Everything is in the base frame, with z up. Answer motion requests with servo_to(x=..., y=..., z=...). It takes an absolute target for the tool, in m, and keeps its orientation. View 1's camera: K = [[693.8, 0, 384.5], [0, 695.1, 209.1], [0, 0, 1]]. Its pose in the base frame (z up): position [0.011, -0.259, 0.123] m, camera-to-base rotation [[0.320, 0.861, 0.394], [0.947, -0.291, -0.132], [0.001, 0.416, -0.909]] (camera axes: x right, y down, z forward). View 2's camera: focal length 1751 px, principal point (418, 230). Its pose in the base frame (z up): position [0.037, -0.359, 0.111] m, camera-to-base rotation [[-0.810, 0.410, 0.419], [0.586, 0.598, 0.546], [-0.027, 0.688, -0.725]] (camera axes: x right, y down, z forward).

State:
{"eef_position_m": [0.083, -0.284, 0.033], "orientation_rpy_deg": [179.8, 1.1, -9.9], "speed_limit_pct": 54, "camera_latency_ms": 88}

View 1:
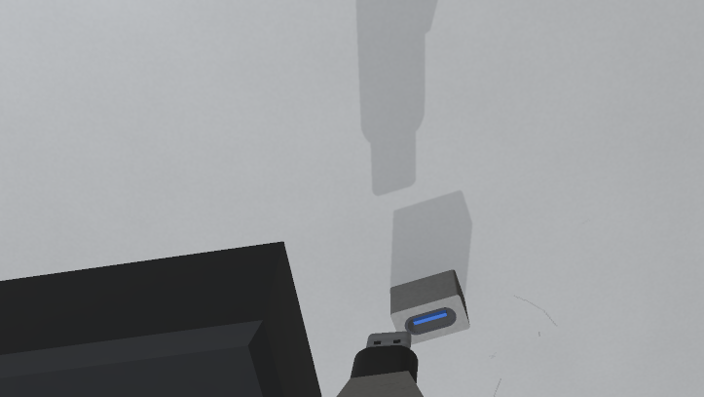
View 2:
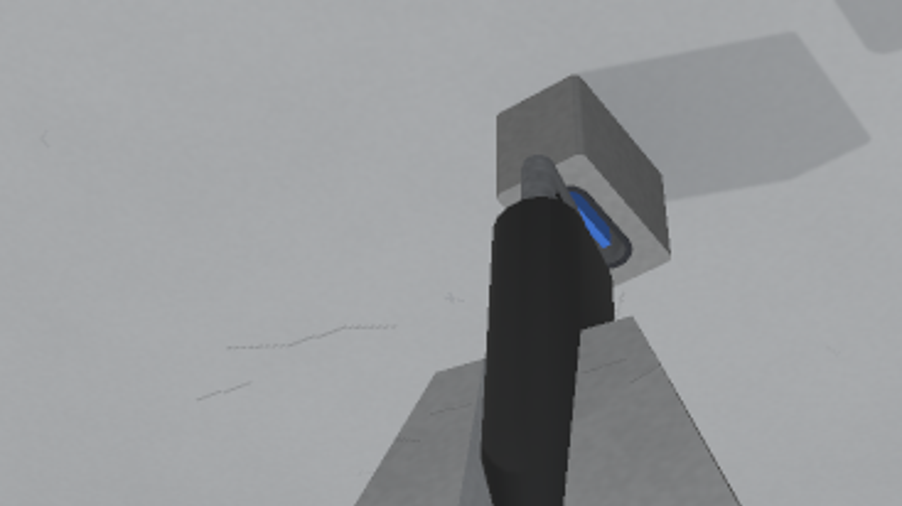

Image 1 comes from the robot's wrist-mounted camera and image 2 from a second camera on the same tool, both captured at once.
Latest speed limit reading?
54%
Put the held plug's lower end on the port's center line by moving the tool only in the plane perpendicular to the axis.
servo_to(x=0.085, y=-0.276, z=0.033)
